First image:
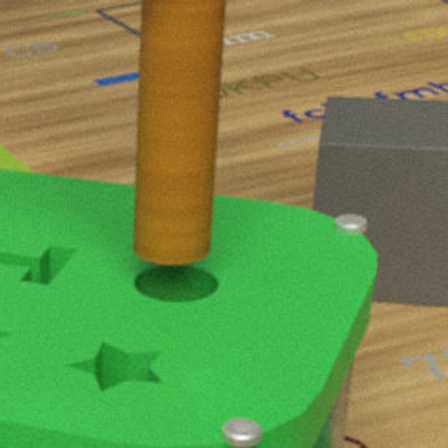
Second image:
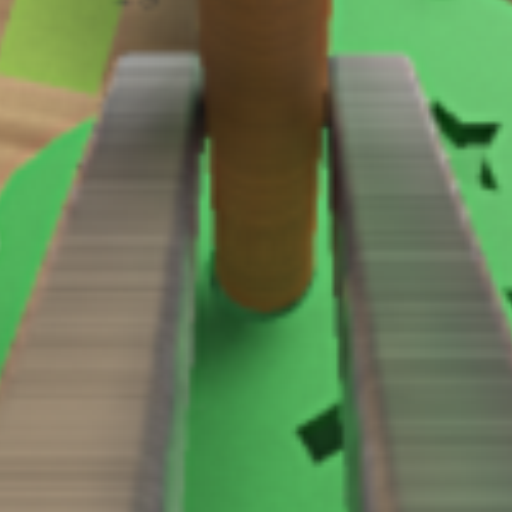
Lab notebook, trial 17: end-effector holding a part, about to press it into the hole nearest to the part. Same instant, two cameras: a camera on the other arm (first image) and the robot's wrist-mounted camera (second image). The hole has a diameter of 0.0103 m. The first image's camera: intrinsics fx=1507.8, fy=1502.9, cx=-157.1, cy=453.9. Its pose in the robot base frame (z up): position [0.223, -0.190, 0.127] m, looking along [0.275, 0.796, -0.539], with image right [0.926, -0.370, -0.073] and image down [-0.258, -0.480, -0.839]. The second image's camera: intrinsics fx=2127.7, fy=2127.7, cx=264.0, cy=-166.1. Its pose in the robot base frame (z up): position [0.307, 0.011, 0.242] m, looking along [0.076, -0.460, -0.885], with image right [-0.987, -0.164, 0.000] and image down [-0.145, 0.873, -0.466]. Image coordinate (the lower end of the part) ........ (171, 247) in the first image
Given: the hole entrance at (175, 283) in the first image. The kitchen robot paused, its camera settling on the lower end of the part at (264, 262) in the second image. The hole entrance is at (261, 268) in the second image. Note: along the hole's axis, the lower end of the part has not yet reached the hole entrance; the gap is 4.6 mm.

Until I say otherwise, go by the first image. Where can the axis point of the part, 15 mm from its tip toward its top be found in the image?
(177, 131)
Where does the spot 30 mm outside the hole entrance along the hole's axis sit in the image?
(188, 44)
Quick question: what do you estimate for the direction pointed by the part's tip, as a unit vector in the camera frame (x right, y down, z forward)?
[0.07, 0.84, 0.54]
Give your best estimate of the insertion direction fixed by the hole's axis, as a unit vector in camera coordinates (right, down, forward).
[0.07, 0.84, 0.54]
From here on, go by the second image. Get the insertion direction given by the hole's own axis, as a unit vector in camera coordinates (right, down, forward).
[0.00, 0.47, 0.88]
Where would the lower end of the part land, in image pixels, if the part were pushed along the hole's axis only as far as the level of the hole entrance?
(264, 276)
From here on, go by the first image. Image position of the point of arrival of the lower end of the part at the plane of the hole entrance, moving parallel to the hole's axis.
(169, 281)
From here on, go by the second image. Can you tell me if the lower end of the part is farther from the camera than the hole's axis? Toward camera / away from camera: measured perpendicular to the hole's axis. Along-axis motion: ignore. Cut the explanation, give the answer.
no
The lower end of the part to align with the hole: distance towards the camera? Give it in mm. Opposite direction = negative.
-0.8
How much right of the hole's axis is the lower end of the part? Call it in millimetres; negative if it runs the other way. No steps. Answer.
+0.3
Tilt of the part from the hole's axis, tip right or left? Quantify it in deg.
0.0°
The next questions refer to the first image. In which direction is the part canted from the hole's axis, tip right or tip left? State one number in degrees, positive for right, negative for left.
0.0
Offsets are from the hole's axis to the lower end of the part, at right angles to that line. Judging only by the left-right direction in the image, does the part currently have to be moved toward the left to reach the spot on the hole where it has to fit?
No
